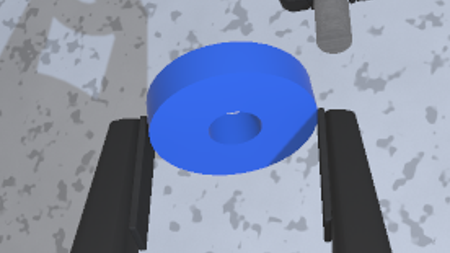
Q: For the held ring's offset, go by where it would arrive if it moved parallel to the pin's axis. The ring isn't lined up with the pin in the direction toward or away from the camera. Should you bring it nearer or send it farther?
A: Nearer
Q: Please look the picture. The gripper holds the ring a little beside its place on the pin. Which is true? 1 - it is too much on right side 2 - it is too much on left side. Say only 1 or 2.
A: 2
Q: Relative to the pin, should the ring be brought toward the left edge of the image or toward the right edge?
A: It should be brought toward the right edge.
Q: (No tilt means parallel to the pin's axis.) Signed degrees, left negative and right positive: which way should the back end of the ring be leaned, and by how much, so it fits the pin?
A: -8.5°
